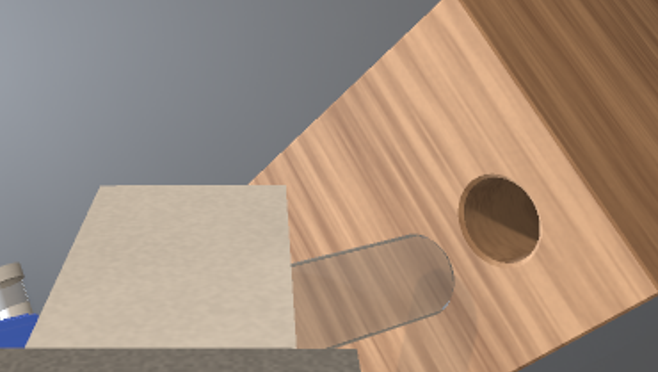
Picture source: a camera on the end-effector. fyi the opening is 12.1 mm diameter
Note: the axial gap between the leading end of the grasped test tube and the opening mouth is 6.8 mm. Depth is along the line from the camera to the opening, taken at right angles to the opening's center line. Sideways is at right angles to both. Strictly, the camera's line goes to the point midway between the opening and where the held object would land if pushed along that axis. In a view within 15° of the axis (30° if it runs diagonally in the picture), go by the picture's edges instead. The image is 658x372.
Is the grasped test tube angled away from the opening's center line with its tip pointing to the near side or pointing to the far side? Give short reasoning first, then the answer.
If it were straight, the grasped test tube would be seen about 40° from end-on
It's seen about 42° from end-on
Its back end leans 42 - 40 = 2° to the far side, so its tip points to the near side
So: Near side
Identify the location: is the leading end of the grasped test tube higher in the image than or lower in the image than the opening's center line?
Lower
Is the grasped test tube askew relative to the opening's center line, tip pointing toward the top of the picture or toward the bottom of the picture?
Down
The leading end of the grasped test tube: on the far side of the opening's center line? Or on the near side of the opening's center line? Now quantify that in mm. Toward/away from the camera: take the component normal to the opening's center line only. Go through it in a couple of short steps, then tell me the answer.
Tip at [424, 273], opening at [498, 221]
Gap along the axis ≈ 6.8 mm
Pushed straight in, it lands at [452, 262]
Its miss has a component of 58.3 px to the far side
Scale that way ≈ 5.68 px/mm
Offset = 58.3 / 5.68 = 10.3 mm
So: Far side, 10.3 mm
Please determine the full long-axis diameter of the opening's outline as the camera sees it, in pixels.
90 px
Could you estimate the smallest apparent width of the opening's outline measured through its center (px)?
72 px
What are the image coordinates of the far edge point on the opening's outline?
[465, 233]
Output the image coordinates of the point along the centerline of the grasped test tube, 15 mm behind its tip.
[351, 294]
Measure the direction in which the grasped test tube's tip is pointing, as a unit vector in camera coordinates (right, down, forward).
[0.78, -0.03, 0.62]
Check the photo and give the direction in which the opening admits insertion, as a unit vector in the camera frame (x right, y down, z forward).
[0.74, -0.07, 0.67]
